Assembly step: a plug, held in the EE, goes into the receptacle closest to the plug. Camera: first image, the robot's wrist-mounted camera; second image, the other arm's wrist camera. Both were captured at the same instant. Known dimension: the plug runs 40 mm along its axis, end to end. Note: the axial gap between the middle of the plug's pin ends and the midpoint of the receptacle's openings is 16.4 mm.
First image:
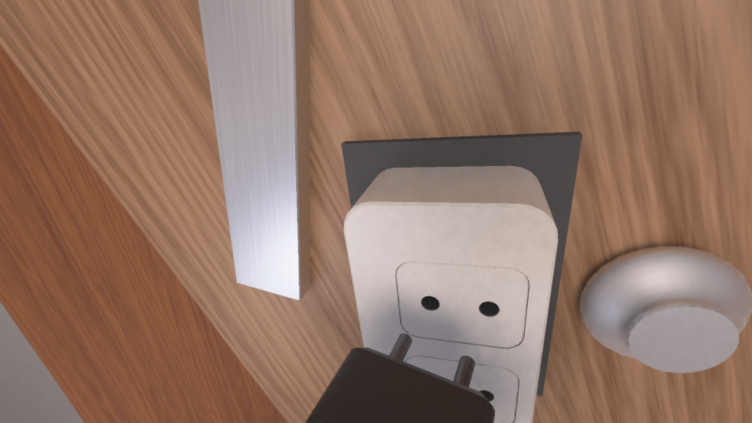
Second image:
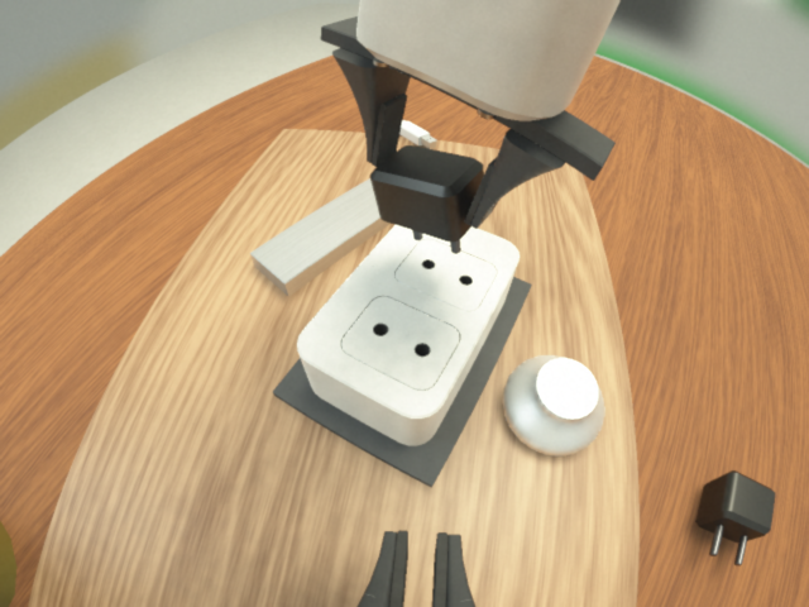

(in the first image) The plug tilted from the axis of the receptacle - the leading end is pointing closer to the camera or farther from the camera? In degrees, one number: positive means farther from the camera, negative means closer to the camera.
-5
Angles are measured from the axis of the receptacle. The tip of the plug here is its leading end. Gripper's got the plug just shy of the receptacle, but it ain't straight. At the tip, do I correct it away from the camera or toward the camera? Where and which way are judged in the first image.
Away
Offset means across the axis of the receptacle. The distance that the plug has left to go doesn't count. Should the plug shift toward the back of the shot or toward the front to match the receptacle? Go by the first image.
Toward the front
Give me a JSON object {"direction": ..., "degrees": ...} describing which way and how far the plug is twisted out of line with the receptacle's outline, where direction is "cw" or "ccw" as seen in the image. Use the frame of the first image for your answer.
{"direction": "cw", "degrees": 6}
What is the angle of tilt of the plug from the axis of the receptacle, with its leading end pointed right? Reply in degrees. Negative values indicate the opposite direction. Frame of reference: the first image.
10
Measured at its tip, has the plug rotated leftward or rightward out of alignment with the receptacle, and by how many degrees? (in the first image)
Rightward, 10°
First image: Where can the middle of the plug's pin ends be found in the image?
(436, 348)
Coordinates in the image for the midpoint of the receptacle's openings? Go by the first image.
(458, 306)
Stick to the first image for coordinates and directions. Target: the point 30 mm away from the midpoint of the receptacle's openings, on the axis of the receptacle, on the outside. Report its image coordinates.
(451, 385)
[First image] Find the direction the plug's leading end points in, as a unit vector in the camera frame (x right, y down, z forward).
[0.43, -0.48, 0.76]
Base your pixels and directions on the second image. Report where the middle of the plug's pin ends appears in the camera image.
(436, 244)
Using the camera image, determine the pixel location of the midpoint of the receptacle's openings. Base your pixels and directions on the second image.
(447, 272)
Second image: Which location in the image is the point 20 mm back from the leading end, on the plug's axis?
(431, 206)
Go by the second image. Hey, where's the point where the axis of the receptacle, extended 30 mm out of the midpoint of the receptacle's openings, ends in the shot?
(454, 221)
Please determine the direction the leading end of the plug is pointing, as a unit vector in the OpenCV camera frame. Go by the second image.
[0.16, 0.64, 0.75]
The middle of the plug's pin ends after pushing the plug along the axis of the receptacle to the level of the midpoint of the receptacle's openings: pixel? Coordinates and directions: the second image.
(433, 270)
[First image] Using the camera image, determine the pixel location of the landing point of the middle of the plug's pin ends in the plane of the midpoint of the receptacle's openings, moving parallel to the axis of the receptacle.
(442, 310)
